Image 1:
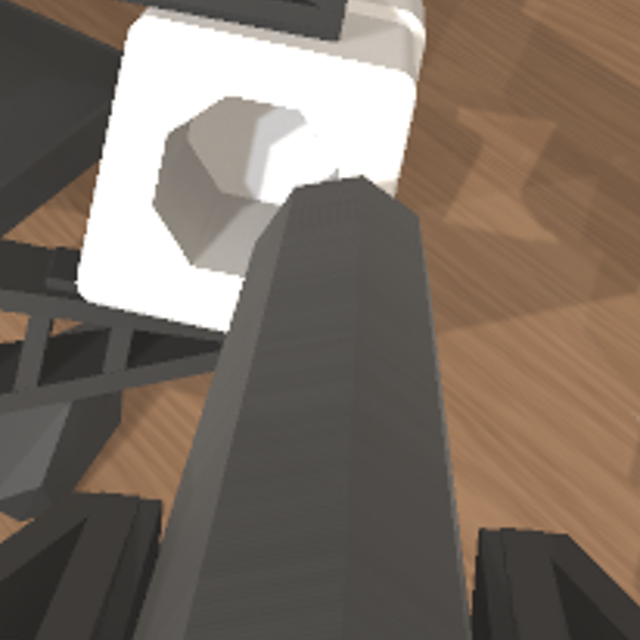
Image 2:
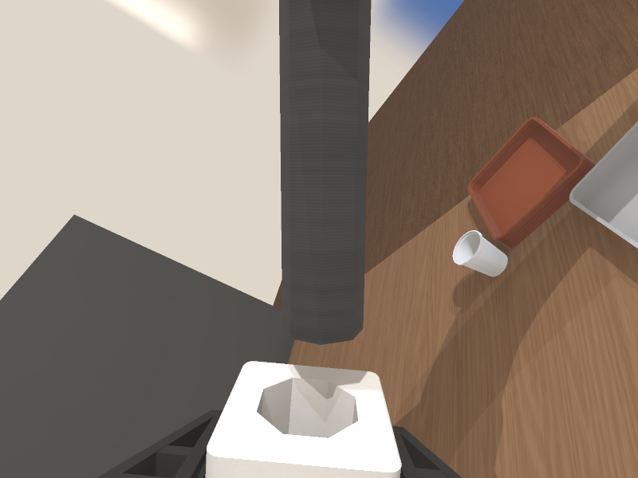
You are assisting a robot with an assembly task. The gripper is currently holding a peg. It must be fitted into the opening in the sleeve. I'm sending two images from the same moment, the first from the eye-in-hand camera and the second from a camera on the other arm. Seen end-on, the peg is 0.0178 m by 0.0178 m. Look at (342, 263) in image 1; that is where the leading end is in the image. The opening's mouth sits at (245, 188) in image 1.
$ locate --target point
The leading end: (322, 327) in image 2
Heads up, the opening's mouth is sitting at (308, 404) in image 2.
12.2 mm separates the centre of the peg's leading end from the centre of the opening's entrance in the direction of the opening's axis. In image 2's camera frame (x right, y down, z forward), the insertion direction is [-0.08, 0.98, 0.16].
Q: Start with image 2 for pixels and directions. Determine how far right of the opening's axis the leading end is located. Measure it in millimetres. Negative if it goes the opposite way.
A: 1.7
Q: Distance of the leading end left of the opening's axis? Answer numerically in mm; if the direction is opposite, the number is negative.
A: -1.7
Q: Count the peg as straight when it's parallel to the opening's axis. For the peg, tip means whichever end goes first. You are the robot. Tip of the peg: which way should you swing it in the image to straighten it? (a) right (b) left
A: b
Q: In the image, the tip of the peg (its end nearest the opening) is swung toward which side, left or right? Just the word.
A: right
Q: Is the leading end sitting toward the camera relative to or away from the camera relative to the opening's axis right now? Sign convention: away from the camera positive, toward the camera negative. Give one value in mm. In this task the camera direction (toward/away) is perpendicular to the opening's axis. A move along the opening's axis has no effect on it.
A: 12.3
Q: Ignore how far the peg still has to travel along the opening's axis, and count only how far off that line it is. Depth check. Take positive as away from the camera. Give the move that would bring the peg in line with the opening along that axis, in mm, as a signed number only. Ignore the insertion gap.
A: -12.3
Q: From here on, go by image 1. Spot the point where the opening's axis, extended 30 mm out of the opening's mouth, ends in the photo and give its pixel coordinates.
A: (213, 282)
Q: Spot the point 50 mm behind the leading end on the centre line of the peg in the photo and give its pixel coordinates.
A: (326, 445)
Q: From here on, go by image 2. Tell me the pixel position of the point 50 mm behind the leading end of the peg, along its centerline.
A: (324, 108)
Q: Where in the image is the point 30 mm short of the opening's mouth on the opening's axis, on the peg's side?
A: (320, 266)
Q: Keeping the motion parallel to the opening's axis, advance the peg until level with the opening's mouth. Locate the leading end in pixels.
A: (318, 375)
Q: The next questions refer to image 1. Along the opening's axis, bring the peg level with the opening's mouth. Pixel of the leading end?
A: (346, 226)
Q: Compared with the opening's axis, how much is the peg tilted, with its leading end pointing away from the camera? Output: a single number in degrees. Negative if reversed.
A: 4
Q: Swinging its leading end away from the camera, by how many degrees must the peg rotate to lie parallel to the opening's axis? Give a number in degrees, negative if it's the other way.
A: -4
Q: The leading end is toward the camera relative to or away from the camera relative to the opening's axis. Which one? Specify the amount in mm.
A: away, 1.7 mm
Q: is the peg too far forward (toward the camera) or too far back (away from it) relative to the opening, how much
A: too far back, 1.7 mm
